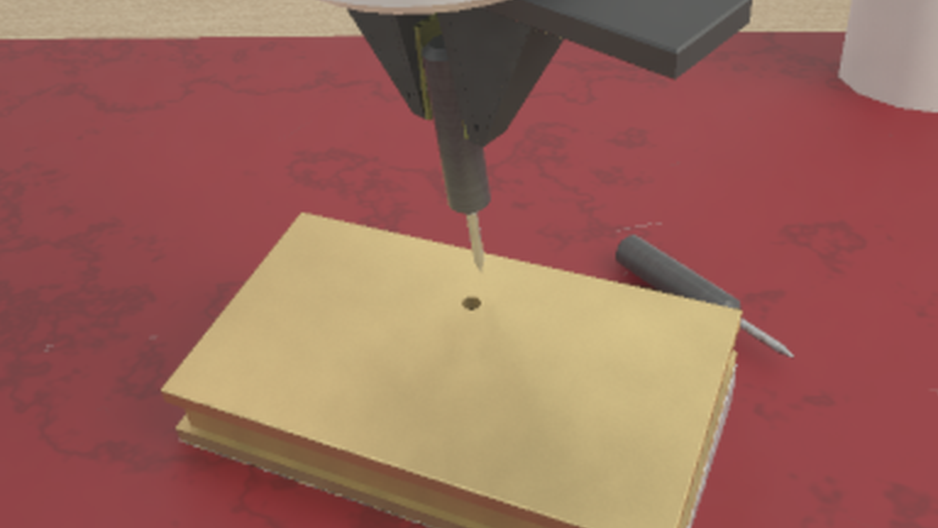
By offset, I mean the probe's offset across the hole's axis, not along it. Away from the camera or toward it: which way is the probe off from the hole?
away
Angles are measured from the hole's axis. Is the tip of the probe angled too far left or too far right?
Too far right
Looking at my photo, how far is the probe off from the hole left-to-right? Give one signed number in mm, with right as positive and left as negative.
+3.3 mm
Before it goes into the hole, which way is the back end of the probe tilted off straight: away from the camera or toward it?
The back end is tilted 1.9° away from the camera.
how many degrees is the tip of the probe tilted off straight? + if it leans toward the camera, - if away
+1.9°
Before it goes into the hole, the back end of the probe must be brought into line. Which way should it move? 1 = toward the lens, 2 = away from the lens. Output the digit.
1
